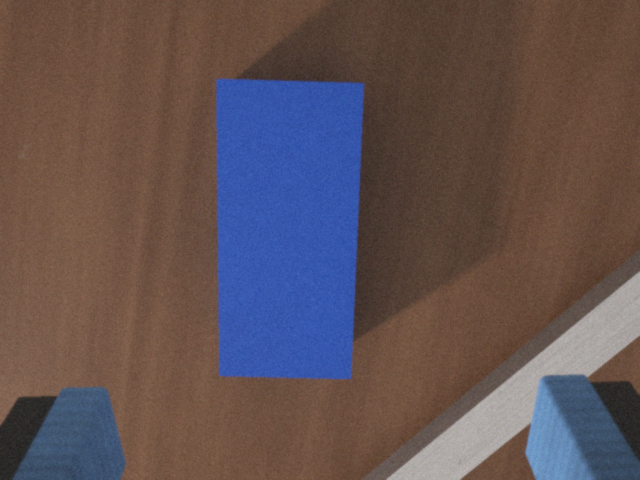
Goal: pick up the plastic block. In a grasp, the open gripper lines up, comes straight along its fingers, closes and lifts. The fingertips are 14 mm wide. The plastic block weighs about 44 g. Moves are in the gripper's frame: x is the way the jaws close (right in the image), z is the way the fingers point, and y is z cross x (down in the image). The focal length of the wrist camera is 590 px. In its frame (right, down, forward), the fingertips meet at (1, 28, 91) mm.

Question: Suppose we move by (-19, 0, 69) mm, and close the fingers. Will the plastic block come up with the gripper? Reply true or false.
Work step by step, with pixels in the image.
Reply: Open fingertips: (124, 228) and (371, 222)
Their height above the table: 6 mm
Way in: clear.
The fingers overlap it by 18 mm from their tips.
Width at the pads: 32 mm
Once gripped, the pads press on it head-on.
Weight: about 44 g
Center of mass: (289, 228)
The pads can hold that.
Answer: true

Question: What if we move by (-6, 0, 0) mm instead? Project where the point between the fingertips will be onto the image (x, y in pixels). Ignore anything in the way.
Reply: (286, 422)

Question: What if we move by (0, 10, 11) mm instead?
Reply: (324, 419)
